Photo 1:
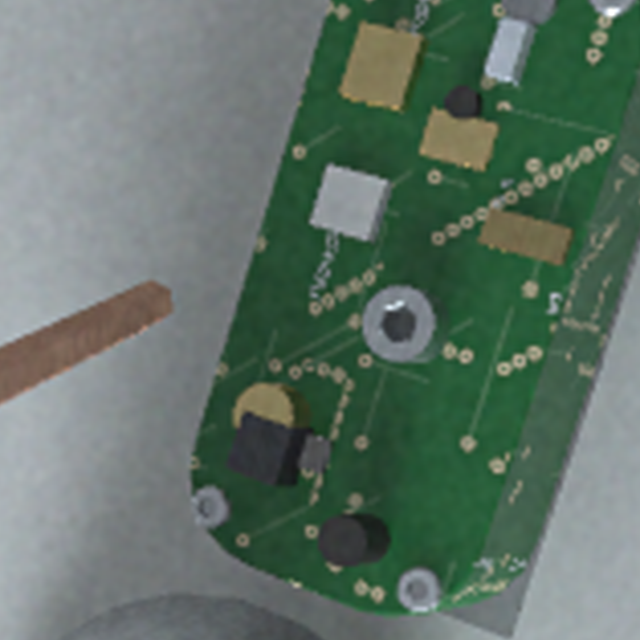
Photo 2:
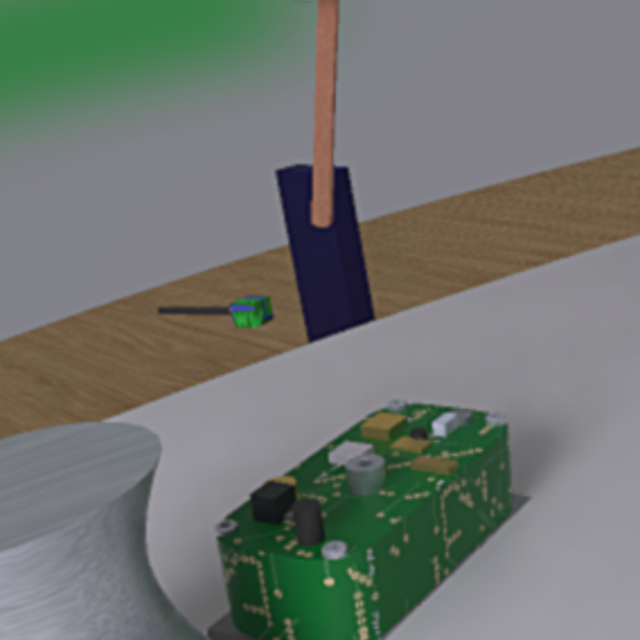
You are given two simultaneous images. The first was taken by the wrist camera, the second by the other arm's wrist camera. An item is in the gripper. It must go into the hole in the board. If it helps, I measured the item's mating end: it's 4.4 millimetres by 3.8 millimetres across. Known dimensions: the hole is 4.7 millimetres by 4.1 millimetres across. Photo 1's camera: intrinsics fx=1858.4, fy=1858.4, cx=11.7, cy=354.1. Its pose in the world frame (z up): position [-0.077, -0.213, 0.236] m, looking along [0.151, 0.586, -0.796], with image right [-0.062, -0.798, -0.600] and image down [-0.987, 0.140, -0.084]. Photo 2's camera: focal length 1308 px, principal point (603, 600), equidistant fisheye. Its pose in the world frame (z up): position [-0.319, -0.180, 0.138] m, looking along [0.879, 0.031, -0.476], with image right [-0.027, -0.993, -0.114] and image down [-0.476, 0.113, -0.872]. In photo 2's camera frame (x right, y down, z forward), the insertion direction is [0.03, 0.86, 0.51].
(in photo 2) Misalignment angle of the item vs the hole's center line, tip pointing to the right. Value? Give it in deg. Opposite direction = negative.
-6
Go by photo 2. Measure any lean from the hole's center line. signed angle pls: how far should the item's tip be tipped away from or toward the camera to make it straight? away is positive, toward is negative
-15°
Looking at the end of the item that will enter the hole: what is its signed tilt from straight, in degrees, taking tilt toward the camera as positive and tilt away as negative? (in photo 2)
-15°
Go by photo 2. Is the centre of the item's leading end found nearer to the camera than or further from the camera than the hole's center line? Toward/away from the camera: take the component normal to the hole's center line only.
Nearer
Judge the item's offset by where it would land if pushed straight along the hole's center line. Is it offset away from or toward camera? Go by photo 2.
Toward
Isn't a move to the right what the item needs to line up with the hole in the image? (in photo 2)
Yes
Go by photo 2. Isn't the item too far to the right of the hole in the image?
No
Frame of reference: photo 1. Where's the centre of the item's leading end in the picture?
(153, 301)
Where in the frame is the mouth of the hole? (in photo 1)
(397, 323)
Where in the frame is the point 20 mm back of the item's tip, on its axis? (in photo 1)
(86, 334)
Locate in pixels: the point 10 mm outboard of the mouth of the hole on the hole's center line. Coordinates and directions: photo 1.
(367, 317)
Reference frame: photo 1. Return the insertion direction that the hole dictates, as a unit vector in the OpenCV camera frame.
[0.52, 0.06, 0.85]
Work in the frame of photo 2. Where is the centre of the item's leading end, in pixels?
(322, 222)
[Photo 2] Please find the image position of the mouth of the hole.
(364, 462)
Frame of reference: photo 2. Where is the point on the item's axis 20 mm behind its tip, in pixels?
(324, 138)
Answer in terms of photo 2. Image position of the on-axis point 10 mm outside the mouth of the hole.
(360, 422)
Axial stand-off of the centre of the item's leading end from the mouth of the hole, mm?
58 mm
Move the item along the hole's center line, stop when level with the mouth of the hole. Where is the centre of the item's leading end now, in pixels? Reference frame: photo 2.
(349, 466)
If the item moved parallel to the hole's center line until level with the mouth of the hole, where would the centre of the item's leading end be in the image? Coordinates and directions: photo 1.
(372, 339)
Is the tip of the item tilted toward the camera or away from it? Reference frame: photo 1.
away
